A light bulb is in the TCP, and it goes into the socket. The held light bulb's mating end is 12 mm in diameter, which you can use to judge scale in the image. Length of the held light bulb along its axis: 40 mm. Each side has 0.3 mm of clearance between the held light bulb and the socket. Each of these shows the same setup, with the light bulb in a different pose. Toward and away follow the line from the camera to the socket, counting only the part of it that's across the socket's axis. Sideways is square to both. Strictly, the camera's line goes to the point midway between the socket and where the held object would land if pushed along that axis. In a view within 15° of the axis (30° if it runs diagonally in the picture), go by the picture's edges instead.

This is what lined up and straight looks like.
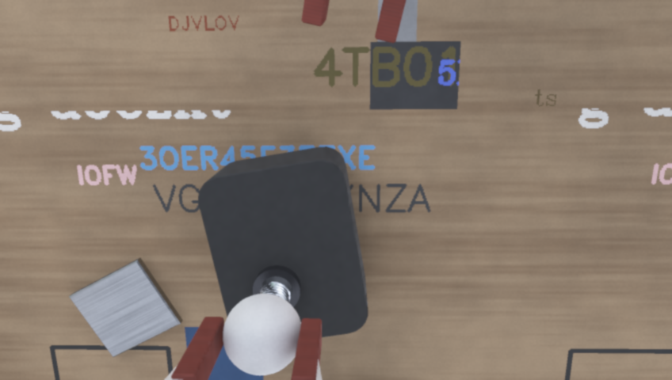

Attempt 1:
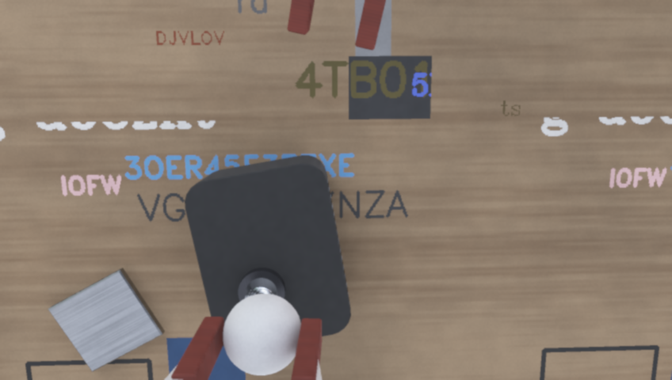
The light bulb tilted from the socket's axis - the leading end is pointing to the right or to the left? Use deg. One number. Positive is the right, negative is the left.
-9
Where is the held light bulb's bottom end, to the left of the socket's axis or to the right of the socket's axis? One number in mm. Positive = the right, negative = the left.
0.1
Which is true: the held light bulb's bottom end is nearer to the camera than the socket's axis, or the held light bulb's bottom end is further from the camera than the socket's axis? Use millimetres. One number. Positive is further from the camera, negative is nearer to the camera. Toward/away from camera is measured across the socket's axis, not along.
-0.1
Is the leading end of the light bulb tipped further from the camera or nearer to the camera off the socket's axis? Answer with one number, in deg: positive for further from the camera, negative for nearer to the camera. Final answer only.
3
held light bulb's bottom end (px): (259, 301)

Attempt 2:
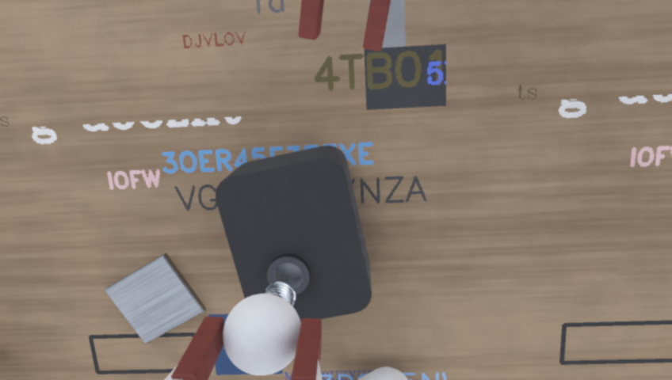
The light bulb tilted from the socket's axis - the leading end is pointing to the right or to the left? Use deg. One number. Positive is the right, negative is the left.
3
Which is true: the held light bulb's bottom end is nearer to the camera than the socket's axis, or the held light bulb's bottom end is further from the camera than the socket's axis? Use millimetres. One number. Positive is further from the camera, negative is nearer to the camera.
-3.9
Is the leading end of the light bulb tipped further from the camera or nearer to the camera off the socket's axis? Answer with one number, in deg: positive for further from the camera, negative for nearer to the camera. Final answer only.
-1
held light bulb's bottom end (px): (280, 295)

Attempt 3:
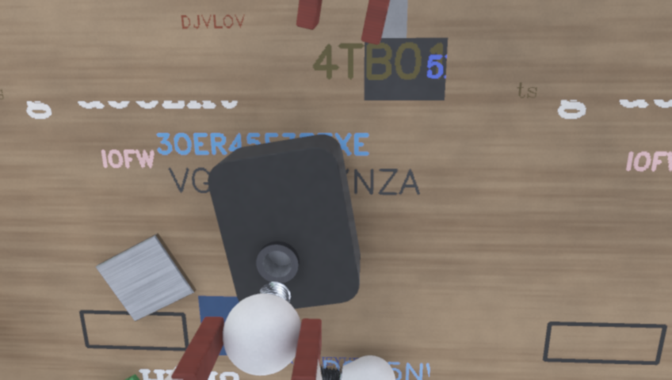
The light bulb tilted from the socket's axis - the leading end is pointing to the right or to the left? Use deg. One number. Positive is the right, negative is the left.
-1
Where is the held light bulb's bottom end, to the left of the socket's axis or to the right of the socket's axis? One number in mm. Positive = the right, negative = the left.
3.7
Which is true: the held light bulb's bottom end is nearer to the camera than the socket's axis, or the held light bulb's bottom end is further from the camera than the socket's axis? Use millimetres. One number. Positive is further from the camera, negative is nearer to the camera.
-1.6
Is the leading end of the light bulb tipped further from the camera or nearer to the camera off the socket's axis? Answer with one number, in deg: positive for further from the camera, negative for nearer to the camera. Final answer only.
3
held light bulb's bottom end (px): (275, 295)

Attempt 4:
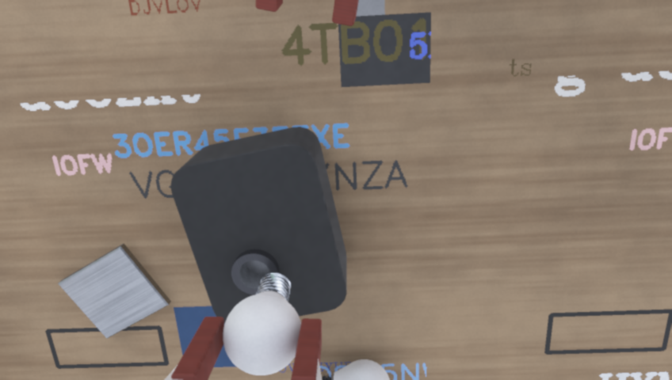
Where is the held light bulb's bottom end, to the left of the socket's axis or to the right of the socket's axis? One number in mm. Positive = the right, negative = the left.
8.8
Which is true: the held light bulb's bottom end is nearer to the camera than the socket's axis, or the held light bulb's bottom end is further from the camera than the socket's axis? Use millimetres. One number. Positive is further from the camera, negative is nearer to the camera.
-3.2
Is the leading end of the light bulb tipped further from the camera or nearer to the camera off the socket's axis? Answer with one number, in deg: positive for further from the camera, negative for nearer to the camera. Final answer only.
-5
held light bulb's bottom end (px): (275, 284)
